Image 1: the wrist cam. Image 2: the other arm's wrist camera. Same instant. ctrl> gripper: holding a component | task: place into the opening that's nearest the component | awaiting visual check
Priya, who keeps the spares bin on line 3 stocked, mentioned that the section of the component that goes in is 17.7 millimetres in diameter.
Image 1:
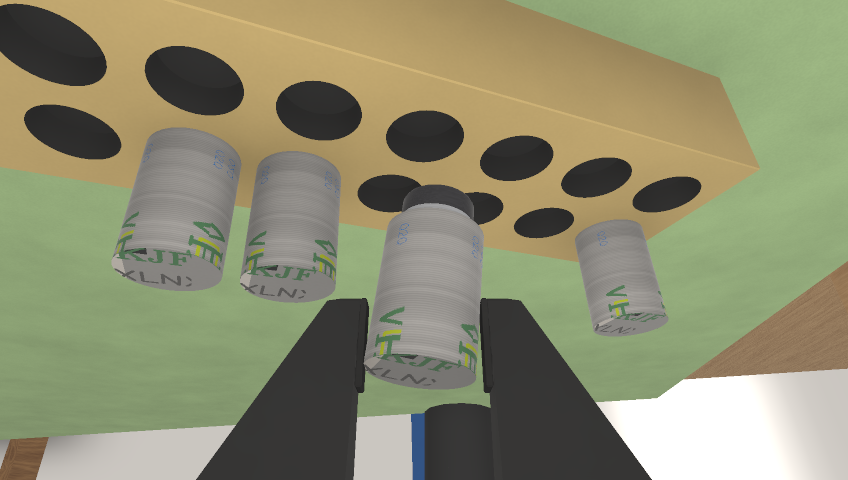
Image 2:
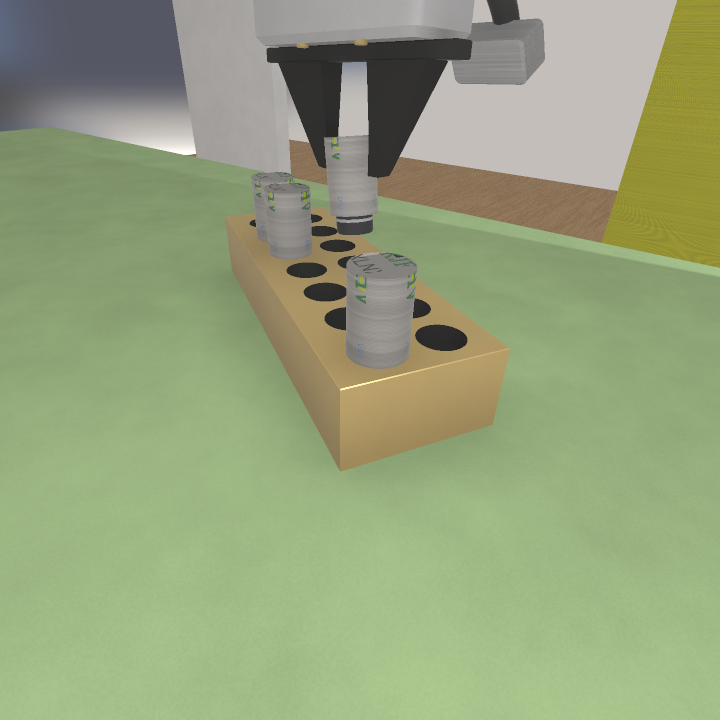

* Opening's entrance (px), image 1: (425, 138)
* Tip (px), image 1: (438, 205)
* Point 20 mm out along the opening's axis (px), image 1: (428, 202)
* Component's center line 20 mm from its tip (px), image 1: (430, 276)
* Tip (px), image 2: (355, 231)
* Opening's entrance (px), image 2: (356, 262)
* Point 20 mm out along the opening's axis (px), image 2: (357, 224)
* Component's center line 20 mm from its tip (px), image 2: (352, 188)
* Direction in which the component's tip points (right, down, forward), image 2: [0.05, 0.90, 0.43]
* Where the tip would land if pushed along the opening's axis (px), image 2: (354, 266)
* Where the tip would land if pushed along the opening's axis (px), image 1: (435, 148)
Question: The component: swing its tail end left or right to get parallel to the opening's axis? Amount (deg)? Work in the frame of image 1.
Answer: 8° right
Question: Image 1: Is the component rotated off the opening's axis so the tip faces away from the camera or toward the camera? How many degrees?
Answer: 3° away
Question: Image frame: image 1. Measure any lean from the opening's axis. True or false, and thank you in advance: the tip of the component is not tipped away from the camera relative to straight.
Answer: False
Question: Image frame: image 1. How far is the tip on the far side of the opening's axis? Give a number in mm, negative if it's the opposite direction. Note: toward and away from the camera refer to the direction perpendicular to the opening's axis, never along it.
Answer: 5
